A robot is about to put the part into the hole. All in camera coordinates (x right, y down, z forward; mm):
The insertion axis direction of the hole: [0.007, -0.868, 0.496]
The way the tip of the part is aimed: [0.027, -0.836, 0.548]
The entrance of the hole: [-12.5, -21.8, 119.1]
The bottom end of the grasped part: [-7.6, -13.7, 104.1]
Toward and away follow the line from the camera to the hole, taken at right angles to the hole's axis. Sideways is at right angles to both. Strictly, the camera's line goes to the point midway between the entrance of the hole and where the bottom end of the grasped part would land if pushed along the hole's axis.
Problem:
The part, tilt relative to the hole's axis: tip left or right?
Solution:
right

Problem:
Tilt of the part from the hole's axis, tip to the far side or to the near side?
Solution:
far side

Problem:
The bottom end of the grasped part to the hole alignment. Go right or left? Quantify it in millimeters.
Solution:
left, 3.8 mm

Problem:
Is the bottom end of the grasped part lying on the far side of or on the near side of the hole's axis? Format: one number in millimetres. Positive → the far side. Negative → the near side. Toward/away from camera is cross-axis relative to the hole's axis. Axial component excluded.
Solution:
-9.6
